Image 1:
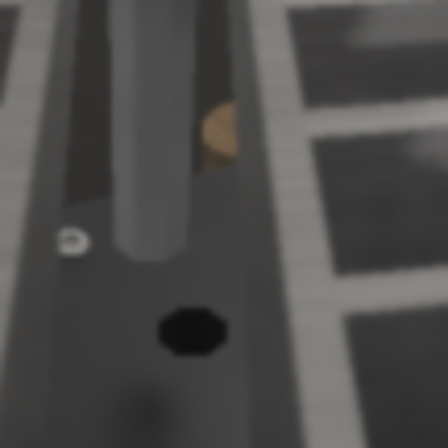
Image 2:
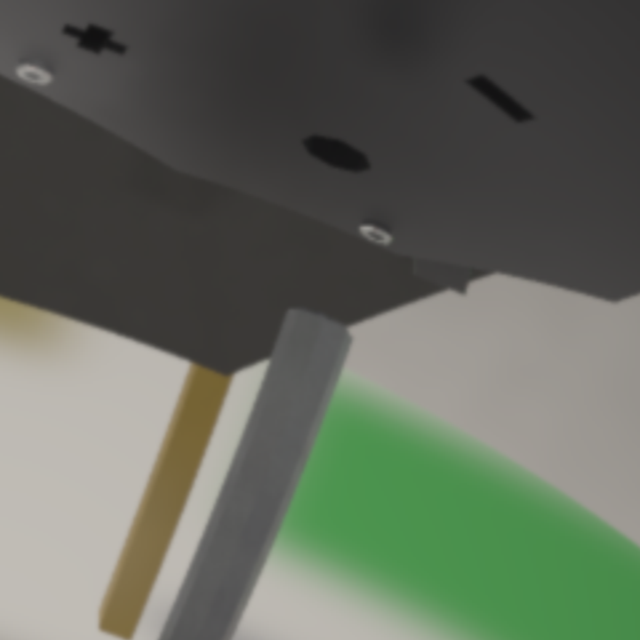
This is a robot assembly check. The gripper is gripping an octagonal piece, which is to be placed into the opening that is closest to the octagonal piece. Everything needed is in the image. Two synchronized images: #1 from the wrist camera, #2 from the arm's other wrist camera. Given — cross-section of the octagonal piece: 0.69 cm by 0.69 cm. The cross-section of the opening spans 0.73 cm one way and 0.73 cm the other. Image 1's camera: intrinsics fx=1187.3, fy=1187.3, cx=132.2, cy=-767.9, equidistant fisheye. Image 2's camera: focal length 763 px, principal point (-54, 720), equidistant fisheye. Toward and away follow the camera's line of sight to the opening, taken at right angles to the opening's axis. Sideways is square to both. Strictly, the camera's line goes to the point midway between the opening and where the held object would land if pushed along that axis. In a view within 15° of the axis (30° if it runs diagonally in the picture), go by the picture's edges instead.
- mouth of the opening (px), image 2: (336, 154)
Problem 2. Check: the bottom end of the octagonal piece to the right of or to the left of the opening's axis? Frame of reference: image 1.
left
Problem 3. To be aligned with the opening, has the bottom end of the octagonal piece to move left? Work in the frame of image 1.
no
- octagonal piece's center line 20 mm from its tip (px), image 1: (152, 113)
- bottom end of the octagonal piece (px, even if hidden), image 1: (150, 237)
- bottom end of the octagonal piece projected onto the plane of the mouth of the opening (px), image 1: (151, 330)
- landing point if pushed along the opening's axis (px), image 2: (368, 174)
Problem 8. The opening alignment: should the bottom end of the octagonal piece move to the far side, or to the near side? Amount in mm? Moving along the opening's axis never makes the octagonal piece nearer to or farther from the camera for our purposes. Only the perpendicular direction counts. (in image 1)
0.2 mm to the near side
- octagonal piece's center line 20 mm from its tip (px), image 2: (258, 489)
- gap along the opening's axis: 18.8 mm
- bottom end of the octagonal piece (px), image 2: (321, 320)
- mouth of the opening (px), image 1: (192, 331)
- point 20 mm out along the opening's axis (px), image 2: (285, 312)
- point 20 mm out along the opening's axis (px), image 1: (195, 233)
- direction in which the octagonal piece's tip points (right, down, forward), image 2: [0.31, -0.86, -0.41]
